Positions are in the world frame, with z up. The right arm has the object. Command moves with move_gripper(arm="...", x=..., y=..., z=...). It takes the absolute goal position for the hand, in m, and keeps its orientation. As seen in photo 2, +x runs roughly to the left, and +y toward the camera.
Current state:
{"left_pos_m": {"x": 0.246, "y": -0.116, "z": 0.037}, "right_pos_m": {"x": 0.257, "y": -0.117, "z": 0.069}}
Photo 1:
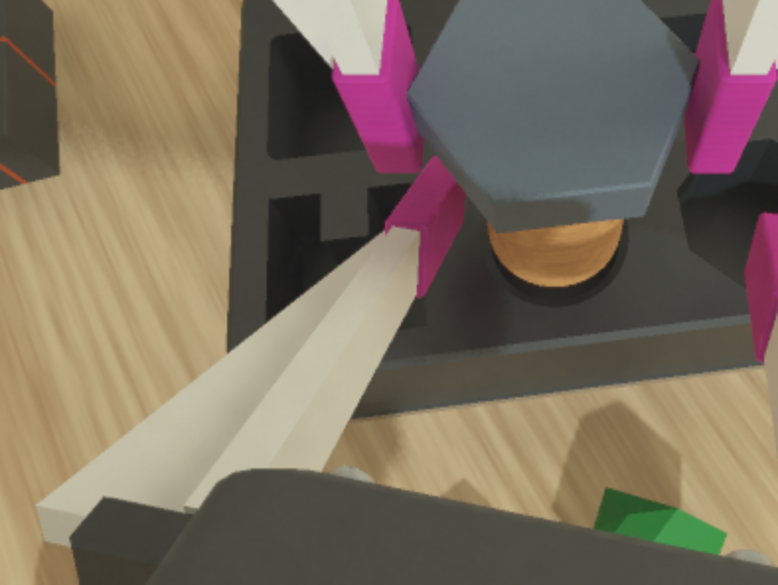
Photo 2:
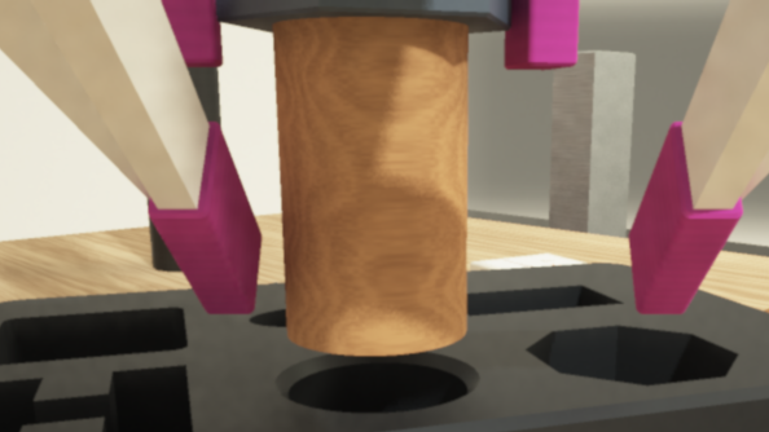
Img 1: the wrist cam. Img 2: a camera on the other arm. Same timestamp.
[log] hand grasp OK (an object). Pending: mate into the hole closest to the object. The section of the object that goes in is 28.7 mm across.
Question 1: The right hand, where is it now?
{"x": 0.257, "y": -0.117, "z": 0.069}

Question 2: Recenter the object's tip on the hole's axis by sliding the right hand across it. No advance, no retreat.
move_gripper(arm="right", x=0.257, y=-0.117, z=0.069)
